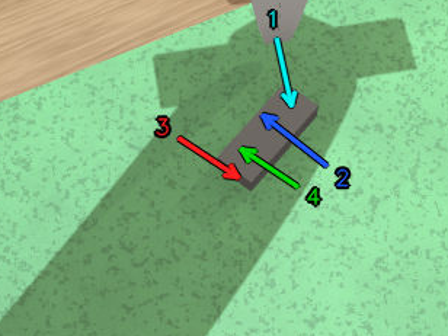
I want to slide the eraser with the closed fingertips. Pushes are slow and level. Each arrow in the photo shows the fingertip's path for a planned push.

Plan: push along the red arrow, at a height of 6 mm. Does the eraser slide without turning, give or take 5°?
No
